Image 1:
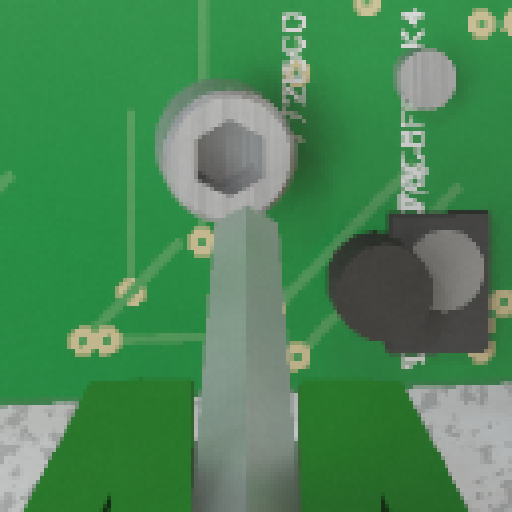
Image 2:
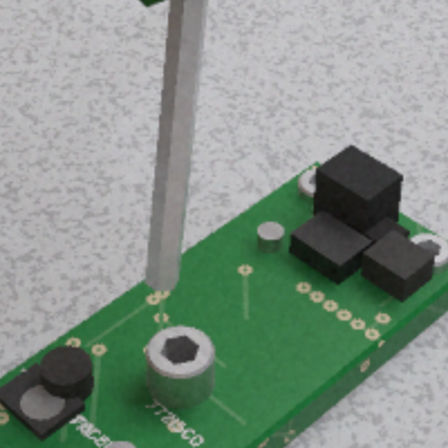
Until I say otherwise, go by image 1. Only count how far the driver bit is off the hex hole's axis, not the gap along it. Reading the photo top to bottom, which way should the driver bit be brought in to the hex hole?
Toward the top
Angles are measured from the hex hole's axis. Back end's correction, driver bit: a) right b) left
a
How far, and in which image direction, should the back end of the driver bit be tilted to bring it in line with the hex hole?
8° to the right
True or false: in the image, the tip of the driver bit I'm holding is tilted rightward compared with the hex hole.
True
